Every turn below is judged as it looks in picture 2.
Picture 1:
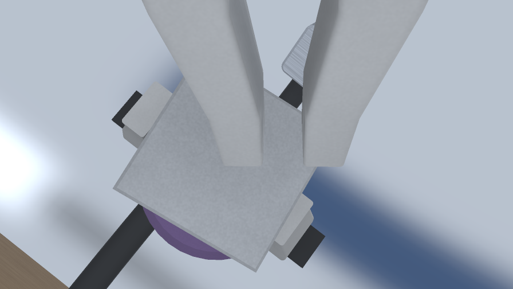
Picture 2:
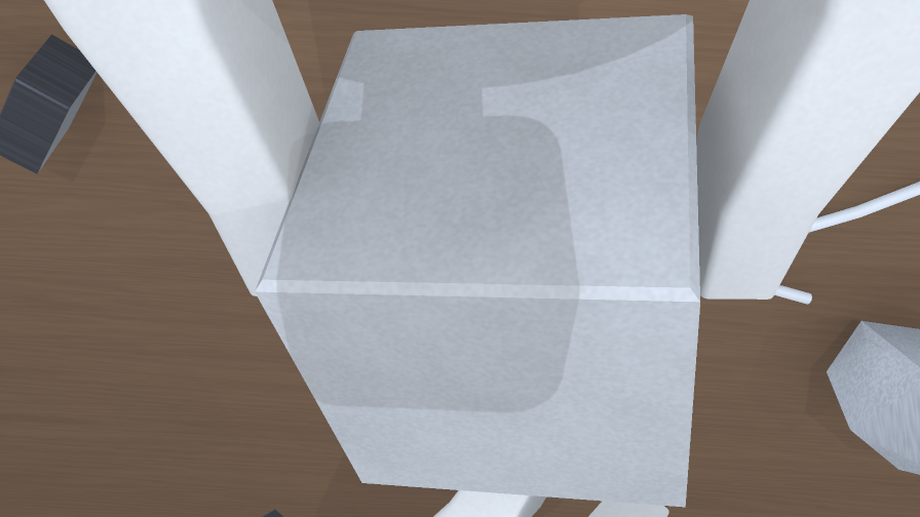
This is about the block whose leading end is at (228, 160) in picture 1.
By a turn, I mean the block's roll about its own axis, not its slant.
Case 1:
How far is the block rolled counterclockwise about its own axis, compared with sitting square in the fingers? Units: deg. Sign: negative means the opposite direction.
-7
